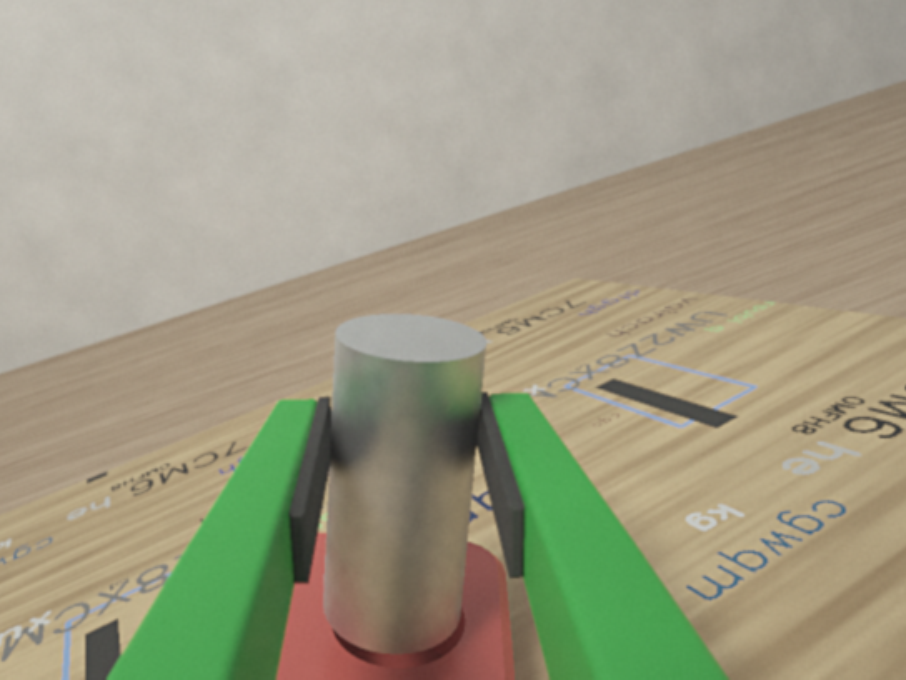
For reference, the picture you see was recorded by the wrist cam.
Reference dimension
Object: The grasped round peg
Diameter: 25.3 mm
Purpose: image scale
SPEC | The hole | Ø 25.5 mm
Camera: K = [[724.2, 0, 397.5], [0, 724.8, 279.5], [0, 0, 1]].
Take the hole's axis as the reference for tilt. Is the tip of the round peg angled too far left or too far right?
Too far left

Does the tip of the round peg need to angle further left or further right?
Further right

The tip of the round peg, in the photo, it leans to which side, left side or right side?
left

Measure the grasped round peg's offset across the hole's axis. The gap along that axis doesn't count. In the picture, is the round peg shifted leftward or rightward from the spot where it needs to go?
It's shifted leftward.

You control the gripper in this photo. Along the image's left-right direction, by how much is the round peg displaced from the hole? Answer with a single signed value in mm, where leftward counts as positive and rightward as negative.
+1.2 mm

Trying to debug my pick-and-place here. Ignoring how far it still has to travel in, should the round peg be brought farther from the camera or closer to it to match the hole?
Farther

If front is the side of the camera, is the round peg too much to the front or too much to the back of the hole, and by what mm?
Too much to the front, 3.5 mm.
